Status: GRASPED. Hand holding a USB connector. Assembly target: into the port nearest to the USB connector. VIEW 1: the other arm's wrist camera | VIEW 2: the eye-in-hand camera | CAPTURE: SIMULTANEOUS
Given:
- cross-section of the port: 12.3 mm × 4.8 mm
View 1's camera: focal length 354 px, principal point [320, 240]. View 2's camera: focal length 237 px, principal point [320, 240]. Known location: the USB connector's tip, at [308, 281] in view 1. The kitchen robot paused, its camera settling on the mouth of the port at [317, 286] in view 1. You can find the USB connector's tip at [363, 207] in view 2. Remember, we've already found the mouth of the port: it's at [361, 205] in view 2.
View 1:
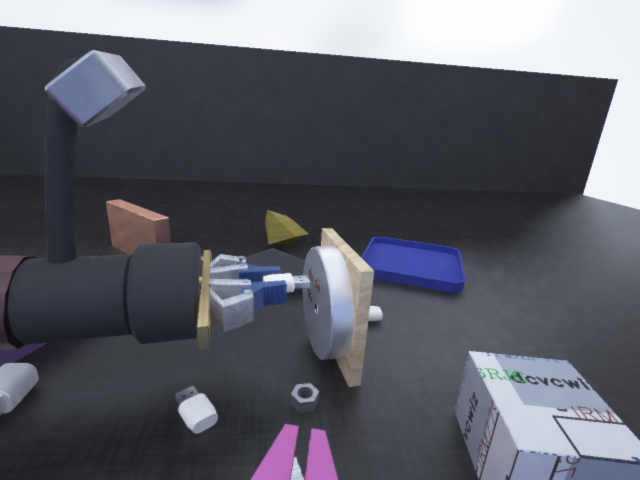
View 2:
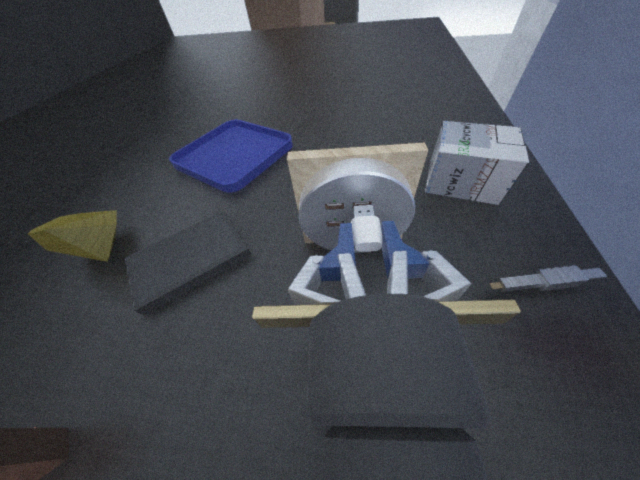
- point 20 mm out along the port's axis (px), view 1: [290, 288]
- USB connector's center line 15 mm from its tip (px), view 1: [287, 282]
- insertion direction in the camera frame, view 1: [0.96, -0.04, 0.27]
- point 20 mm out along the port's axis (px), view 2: [364, 226]
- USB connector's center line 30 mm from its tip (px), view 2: [368, 244]
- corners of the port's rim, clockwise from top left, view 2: [353, 202], [371, 201], [370, 207], [352, 207]
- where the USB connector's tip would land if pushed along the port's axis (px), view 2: [361, 200]
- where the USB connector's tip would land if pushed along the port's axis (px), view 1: [317, 280]
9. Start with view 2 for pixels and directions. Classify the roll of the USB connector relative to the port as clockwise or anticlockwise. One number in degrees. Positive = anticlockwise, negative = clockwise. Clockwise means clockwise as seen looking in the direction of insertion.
1.4
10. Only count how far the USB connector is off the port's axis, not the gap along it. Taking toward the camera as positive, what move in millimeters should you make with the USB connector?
-4 mm
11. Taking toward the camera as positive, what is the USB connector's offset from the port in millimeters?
4 mm
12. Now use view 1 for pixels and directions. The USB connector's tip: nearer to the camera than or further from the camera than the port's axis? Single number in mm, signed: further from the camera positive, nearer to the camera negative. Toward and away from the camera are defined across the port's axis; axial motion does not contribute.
-2
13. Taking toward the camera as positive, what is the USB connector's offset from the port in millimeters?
2 mm
